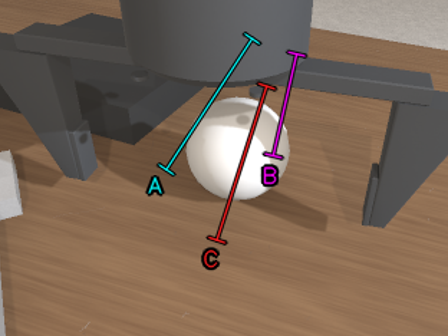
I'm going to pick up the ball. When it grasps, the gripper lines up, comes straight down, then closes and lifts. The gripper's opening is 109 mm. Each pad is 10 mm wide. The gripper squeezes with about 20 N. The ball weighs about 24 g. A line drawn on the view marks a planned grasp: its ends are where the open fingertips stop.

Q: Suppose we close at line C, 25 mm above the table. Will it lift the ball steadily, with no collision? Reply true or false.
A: true
